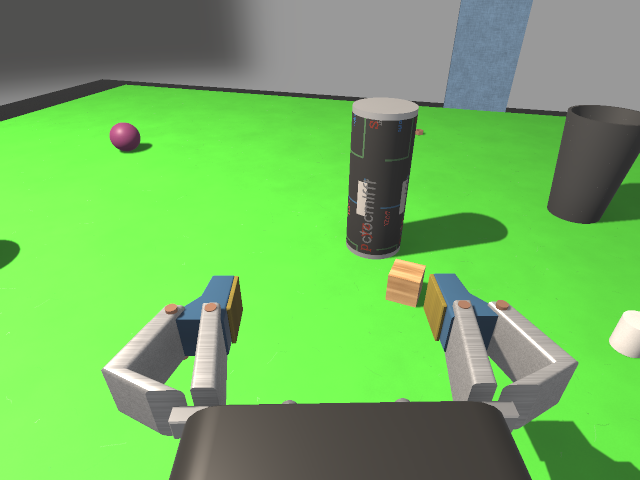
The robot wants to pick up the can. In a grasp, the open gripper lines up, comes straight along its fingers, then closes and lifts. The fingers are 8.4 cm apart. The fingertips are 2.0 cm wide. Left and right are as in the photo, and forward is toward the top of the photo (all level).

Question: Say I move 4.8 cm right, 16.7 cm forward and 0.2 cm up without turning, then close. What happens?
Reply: A finger catches its edge, and pushes it aside.

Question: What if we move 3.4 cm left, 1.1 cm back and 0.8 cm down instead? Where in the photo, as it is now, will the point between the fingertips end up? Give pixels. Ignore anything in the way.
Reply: (256, 321)

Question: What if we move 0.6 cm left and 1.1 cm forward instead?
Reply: (319, 277)

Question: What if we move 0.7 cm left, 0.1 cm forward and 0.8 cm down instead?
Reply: (318, 303)

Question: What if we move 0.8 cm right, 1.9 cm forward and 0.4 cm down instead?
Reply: (348, 273)
